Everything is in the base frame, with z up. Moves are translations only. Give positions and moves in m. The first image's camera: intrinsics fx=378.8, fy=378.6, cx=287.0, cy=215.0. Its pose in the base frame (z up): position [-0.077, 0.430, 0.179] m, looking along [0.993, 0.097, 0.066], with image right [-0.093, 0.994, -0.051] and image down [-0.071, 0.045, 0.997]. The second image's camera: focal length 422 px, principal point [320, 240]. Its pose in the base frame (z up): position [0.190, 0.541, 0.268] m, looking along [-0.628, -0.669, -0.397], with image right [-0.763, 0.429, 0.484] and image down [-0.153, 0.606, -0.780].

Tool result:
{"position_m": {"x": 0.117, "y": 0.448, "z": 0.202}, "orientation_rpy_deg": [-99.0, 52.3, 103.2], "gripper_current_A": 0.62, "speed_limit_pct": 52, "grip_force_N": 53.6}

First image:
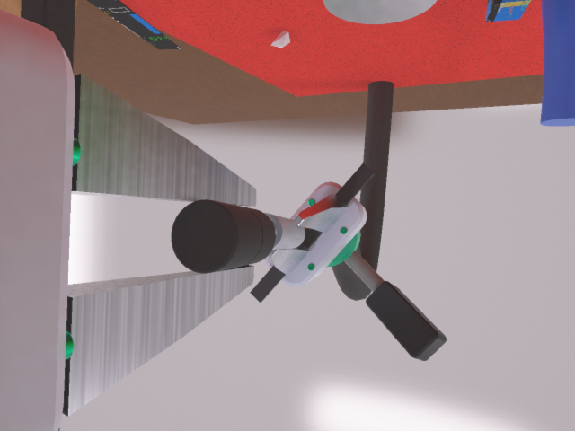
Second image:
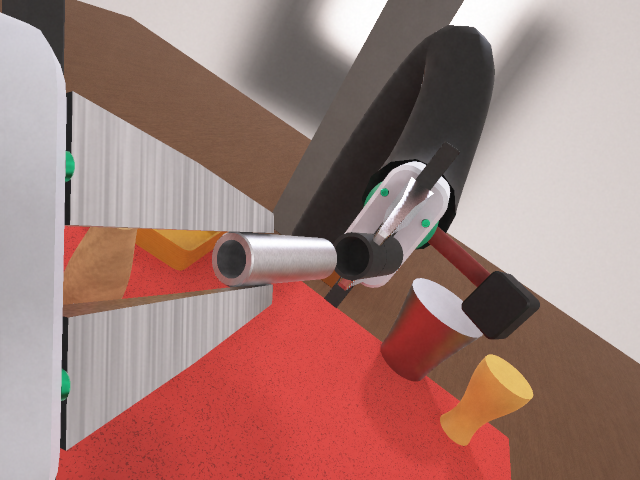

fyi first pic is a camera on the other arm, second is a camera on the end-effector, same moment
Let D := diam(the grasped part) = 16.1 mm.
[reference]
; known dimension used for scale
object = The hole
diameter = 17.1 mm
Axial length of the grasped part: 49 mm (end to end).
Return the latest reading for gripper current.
0.62 A
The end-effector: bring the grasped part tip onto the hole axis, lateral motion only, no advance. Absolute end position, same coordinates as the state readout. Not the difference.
{"x": 0.116, "y": 0.449, "z": 0.204}
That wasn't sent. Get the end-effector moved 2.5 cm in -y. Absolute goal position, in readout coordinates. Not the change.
{"x": 0.117, "y": 0.423, "z": 0.202}
